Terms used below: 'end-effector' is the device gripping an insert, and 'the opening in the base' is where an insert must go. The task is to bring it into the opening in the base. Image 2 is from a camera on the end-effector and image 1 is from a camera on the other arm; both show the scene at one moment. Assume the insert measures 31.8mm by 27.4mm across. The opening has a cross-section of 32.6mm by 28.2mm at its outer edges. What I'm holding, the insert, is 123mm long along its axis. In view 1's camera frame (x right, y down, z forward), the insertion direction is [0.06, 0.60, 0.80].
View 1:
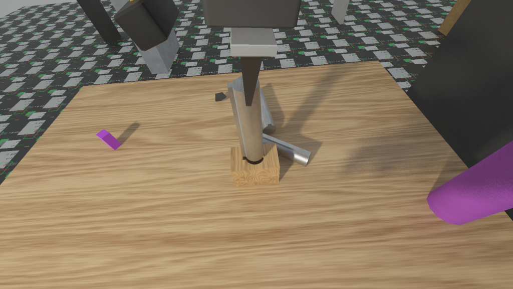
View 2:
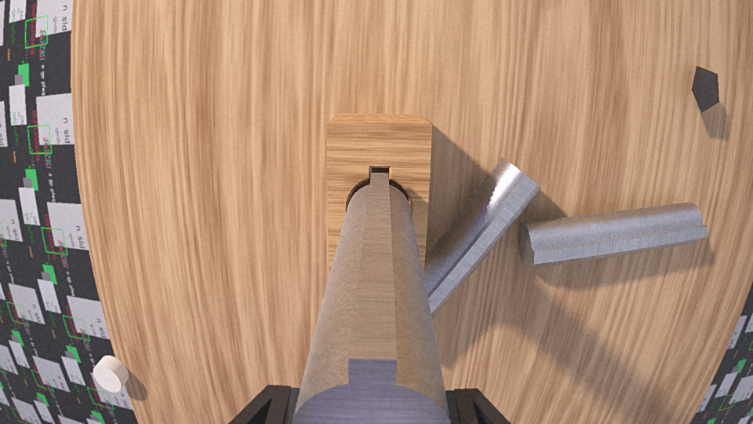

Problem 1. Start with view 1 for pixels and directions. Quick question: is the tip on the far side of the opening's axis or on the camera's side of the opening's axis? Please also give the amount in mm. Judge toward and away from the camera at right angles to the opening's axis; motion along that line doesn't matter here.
0.1 mm to the camera's side
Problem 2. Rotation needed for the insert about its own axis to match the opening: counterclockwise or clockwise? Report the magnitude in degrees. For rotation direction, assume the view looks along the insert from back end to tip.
0°
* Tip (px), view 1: (254, 153)
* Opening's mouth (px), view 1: (254, 156)
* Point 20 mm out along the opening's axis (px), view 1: (253, 148)
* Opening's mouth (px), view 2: (379, 209)
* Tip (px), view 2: (379, 214)
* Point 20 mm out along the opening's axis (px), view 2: (378, 224)
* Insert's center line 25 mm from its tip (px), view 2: (378, 235)
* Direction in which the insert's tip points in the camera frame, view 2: [0.01, -0.30, 0.96]
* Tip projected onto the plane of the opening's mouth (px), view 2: (379, 209)
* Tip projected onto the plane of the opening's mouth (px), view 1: (254, 156)
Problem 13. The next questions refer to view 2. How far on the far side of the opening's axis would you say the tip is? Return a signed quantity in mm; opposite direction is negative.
0.0
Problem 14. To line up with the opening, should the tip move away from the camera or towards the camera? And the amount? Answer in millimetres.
0.0 mm
